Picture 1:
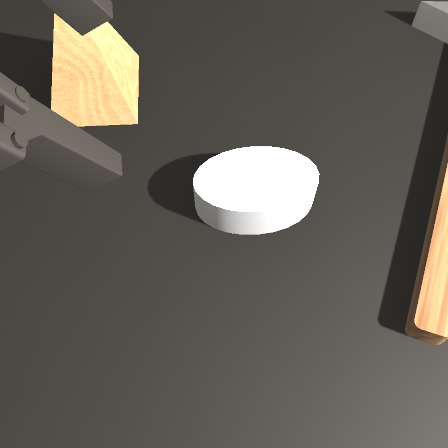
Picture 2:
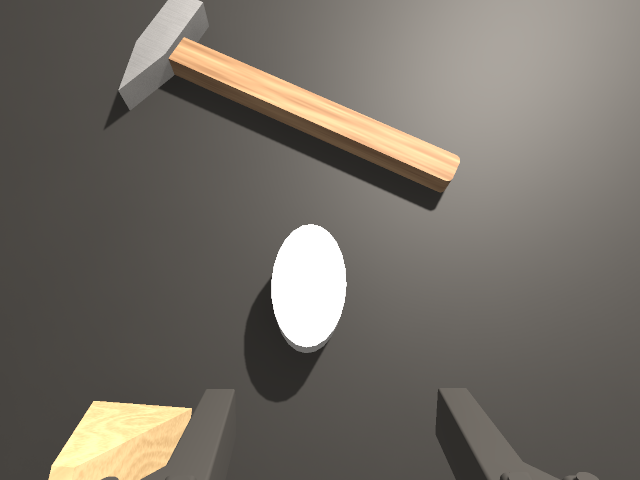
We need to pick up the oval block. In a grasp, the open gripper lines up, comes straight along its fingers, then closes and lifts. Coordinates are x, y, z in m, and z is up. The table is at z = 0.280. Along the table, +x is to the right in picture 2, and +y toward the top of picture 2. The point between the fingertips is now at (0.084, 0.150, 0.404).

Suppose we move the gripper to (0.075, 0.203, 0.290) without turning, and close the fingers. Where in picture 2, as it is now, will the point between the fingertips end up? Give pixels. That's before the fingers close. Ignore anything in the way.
(307, 313)

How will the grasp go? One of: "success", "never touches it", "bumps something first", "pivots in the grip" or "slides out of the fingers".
success
